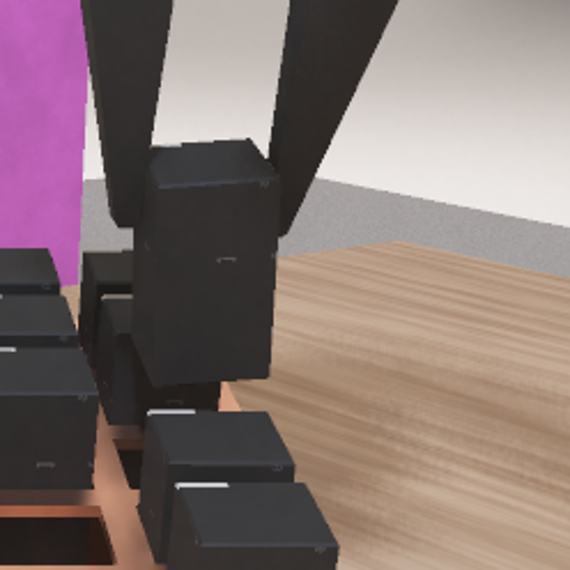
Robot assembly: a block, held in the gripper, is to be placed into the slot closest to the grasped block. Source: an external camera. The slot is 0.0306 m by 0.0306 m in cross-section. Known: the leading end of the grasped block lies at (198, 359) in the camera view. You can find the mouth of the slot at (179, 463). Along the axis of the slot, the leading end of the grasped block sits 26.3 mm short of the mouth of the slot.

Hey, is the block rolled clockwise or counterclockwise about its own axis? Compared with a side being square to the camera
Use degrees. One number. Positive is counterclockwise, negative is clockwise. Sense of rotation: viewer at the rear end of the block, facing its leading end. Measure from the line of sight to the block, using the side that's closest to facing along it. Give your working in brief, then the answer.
Across its leading end, its midline runs from (144, 363) to (253, 354)
Square to the camera, that would run from (143, 357) to (254, 360)
So it's rolled about 13° counterclockwise
Answer: 13

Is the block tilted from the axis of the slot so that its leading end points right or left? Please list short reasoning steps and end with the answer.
Leading end at (198, 359)
50 mm back along its center line: (206, 168)
If it were straight, that would be at (219, 165)
The difference has a component of 12.8 px left
At about 4.2 px/mm, that's 12.8 / 4.2 = 3.0 mm
Its rear end leans asin(3.0 / 50) = 3° that way, so its leading end points right
Answer: Right

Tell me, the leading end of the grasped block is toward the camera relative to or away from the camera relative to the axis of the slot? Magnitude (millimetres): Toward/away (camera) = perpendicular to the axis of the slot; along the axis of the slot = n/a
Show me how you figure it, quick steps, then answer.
Leading end at (198, 359), slot at (179, 463)
Gap along the axis ≈ 26.3 mm
Pushed straight in, it lands at (188, 453)
Its miss has a component of 11.0 px away from the camera
Scale that way ≈ 1.61 px/mm
Offset = 11.0 / 1.61 = 6.8 mm
Answer: Away, 6.8 mm

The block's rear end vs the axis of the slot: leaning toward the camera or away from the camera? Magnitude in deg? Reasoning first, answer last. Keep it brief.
Leading end at (198, 359)
50 mm back along its center line: (206, 168)
If it were straight, that would be at (219, 165)
The difference has a component of 3.7 px toward the camera
At about 1.16 px/mm, that's 3.7 / 1.16 = 3.2 mm
Its rear end leans asin(3.2 / 50) = 4° that way, so its leading end points away from the camera
Answer: Toward, 4 degrees

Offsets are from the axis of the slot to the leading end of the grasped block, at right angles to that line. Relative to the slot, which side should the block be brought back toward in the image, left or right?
Left
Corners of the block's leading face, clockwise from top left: (134, 340), (240, 332), (266, 378), (154, 387)
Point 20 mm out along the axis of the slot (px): (187, 391)
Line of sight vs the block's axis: 65 degrees
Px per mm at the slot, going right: 3.9
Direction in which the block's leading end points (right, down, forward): [0.04, 0.85, 0.53]
